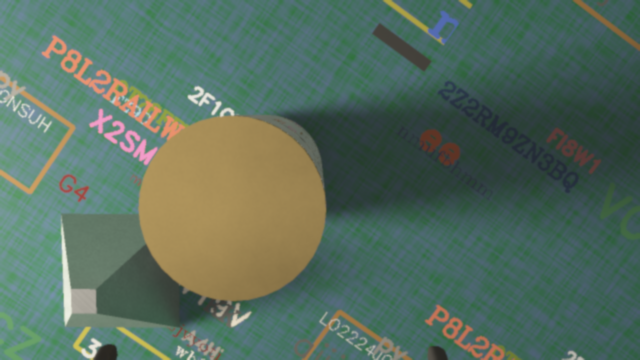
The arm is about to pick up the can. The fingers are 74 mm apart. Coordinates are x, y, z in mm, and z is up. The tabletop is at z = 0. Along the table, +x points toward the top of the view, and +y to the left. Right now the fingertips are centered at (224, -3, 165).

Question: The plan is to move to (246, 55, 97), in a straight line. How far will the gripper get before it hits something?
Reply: About 49 mm
